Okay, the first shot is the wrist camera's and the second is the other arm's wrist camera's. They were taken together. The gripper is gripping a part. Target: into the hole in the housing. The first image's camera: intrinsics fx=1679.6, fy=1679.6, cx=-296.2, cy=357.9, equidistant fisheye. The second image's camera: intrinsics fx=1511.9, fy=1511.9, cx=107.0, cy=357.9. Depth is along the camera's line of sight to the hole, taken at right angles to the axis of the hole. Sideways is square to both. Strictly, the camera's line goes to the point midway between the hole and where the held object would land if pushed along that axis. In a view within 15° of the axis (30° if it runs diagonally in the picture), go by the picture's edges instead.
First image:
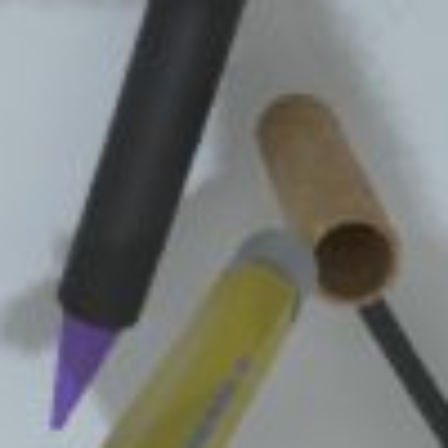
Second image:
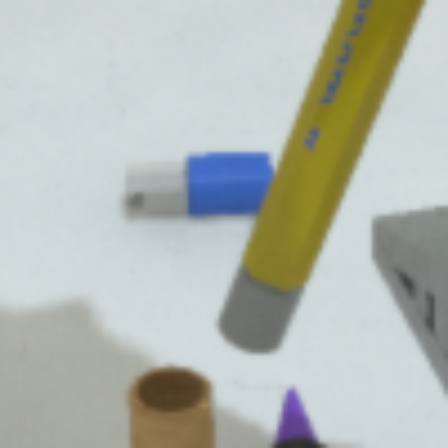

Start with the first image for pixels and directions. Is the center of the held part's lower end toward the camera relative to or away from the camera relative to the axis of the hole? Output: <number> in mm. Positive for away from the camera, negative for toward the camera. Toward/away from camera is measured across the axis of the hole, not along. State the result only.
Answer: -7.2
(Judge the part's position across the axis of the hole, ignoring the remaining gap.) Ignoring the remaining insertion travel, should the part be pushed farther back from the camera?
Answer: Yes.
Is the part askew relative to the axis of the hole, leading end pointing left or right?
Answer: right
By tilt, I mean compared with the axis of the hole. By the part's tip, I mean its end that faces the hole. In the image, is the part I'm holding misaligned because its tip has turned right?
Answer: Yes
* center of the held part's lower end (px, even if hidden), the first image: (278, 265)
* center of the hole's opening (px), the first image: (352, 261)
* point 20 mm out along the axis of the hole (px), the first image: (380, 327)
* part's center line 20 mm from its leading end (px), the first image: (239, 329)
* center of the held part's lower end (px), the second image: (247, 338)
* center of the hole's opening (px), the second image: (170, 390)
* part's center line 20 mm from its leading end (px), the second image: (293, 222)
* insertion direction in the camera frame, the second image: [0.05, 0.80, 0.60]
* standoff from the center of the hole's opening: 9.5 mm
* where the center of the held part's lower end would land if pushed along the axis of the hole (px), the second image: (246, 389)
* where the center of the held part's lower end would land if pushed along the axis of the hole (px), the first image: (268, 236)
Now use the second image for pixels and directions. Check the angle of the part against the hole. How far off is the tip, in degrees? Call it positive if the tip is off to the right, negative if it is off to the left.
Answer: -19°
